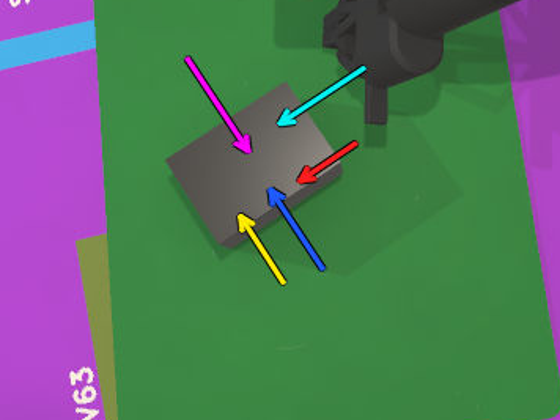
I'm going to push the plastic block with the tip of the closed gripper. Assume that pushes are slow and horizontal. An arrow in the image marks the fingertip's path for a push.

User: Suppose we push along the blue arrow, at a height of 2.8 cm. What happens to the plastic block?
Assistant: It slides along with almost no turn.
